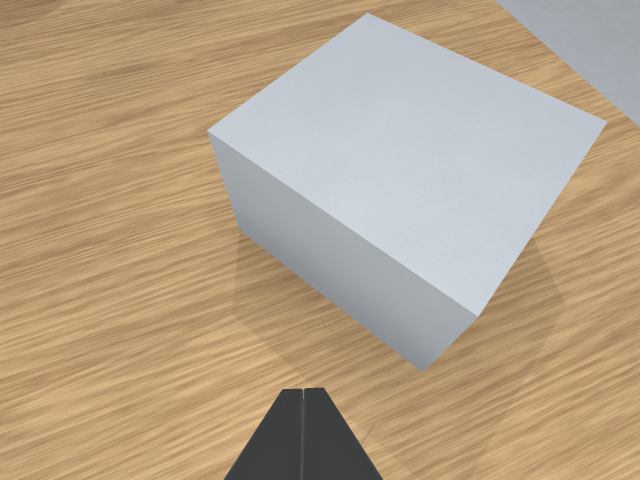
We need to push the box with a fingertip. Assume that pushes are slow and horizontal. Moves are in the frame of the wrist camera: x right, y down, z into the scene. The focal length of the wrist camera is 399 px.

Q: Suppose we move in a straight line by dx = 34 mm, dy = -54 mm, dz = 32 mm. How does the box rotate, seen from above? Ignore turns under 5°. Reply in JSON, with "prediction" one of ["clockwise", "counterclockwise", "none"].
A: {"prediction": "counterclockwise"}
